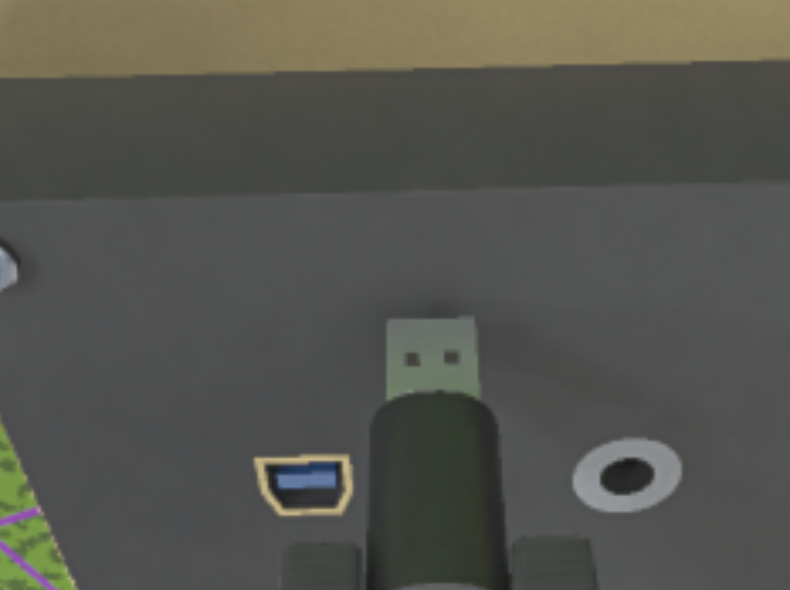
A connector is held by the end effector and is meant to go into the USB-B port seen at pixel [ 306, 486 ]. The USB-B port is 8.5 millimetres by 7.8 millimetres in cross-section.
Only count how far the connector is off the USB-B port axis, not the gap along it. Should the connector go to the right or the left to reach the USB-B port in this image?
The left
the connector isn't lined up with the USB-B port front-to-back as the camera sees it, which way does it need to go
back, away from the camera
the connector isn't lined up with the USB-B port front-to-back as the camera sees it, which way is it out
forward, toward the camera
